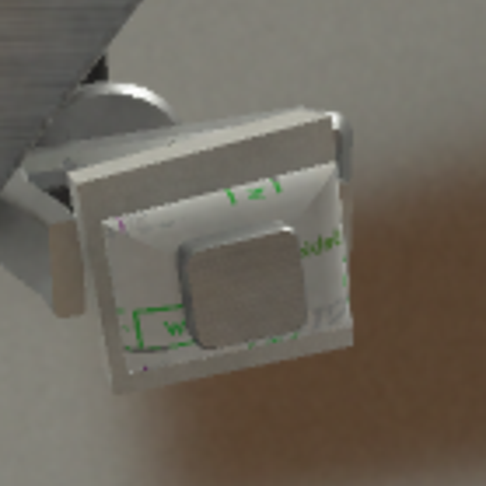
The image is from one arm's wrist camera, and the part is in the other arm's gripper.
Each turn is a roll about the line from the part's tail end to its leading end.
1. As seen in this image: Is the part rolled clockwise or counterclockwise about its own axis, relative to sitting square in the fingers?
Counterclockwise
